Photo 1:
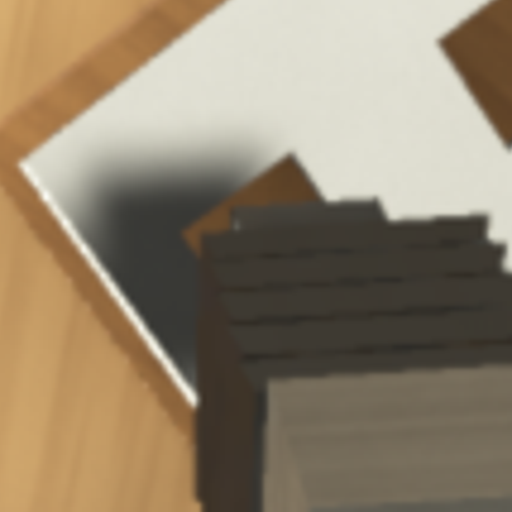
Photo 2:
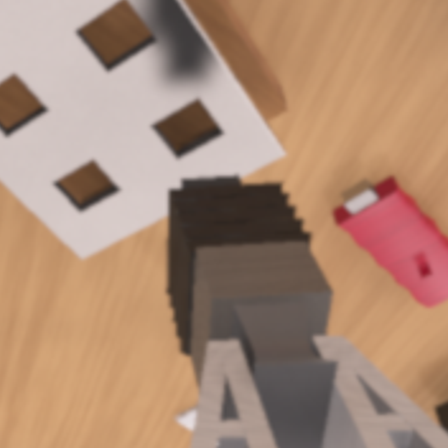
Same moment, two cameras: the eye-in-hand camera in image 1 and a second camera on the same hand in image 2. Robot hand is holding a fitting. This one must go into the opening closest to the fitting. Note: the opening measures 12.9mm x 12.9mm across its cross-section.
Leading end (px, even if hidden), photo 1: [299, 267]
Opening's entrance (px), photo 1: [273, 245]
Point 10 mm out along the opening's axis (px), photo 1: [293, 255]
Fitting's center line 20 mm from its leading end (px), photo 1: [338, 372]
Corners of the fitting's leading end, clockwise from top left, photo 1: [232, 207], [373, 197], [363, 324], [228, 333]
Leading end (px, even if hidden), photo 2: [207, 202]
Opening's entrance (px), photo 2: [187, 129]
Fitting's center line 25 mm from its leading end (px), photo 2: [227, 255]
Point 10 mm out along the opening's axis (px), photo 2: [191, 157]
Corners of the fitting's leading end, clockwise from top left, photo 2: [181, 178], [236, 175], [233, 224], [180, 228]
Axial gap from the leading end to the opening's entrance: 24 mm
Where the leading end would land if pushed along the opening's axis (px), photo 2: [197, 131]
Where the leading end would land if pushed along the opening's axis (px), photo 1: [251, 240]

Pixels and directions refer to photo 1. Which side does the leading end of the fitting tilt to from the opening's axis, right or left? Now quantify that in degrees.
0°

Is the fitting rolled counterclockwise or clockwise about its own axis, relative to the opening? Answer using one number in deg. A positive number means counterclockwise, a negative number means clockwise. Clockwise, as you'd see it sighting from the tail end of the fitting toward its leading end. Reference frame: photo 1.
-34

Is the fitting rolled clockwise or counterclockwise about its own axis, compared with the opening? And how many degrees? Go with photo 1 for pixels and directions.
34° clockwise

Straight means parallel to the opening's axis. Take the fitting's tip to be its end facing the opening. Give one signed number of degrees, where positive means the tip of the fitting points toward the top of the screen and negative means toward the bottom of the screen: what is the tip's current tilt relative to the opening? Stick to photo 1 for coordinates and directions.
18

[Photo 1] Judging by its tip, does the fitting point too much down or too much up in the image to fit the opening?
up

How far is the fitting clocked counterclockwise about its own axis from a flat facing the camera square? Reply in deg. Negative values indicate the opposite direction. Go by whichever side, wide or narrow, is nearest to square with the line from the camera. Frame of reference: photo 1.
-21

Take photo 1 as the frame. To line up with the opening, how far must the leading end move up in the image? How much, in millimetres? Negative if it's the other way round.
0

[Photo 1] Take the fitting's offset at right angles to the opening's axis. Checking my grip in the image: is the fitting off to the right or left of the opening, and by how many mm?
Left, 2 mm

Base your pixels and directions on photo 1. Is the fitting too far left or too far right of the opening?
left

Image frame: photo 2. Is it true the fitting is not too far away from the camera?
No

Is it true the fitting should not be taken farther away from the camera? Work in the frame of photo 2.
Yes
